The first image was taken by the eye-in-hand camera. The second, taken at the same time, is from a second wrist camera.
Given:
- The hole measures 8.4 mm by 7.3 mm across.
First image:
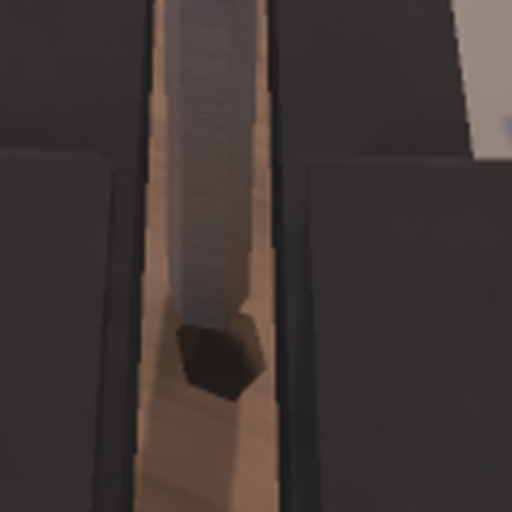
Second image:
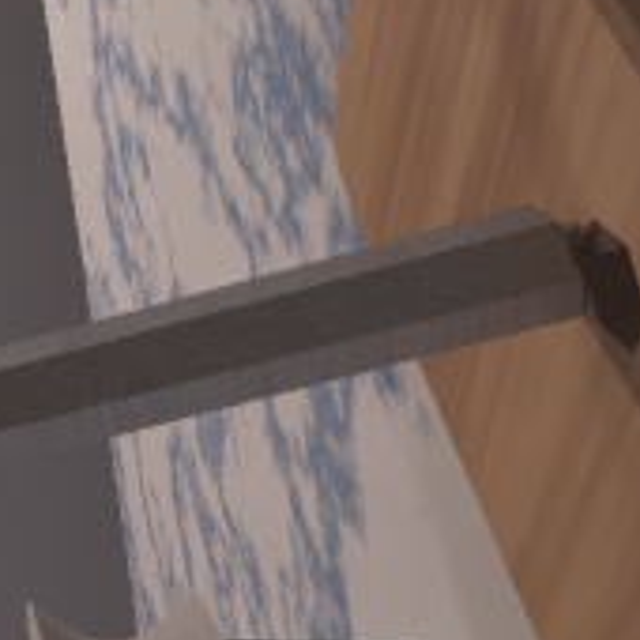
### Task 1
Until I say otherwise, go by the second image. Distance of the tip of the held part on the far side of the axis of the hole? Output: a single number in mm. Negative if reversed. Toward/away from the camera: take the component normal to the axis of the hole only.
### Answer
4
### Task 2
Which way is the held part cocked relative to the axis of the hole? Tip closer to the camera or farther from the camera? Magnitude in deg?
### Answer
4° closer
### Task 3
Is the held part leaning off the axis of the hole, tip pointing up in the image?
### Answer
yes
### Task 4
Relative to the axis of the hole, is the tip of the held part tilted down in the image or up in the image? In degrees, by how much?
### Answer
9° up
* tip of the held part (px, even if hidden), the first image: (208,290)
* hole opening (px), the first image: (221,349)
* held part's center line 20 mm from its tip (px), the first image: (209,156)
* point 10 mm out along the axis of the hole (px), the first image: (240,279)
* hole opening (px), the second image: (612,285)
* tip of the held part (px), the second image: (563,257)
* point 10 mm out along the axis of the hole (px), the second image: (440,304)
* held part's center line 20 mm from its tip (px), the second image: (251,339)
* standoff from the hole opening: 1 mm
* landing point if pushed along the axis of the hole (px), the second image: (576,255)
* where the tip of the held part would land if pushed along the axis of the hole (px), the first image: (207,296)
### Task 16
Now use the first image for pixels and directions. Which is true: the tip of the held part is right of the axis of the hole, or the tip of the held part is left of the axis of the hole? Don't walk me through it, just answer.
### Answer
left
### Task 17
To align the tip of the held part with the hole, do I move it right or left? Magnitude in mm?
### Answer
2 mm right
